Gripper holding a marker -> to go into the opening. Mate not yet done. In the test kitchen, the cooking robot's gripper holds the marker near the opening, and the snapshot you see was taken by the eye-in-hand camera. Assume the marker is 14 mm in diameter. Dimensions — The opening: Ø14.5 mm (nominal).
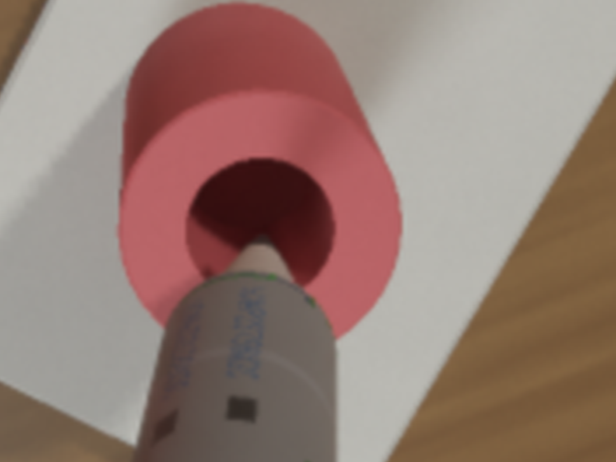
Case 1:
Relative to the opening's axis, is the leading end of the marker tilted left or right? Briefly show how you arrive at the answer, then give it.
Leading end at (262, 242)
50 mm back along its center line: (237, 448)
If it were straight, that would be at (301, 444)
The difference has a component of 64.2 px left
At about 14.34 px/mm, that's 64.2 / 14.34 = 4.5 mm
Its rear end leans asin(4.5 / 50) = 5° that way, so its leading end points right
Answer: right
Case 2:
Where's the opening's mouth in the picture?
(260, 230)
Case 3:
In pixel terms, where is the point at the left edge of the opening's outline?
(186, 244)
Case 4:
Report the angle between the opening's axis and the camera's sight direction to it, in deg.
16
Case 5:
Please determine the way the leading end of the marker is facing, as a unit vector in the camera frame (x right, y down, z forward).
[0.09, -0.27, 0.96]
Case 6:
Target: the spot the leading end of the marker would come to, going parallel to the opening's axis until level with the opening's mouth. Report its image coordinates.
(259, 229)
